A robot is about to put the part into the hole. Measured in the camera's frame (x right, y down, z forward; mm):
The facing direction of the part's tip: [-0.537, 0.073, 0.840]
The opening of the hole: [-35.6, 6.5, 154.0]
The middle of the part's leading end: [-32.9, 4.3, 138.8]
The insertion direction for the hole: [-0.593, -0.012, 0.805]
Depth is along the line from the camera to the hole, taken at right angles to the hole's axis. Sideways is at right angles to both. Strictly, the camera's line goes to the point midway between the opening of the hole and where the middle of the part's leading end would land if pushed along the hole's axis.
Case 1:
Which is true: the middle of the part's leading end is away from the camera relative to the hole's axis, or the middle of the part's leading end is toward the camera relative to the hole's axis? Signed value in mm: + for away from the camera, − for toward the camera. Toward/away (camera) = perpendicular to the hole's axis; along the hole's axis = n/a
-7.1

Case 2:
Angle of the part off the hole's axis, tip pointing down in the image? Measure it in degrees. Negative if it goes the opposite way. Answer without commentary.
4

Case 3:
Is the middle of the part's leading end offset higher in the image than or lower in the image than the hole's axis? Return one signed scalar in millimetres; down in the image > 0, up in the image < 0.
-1.6

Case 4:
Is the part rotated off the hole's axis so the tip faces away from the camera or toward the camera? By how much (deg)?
away, 4°
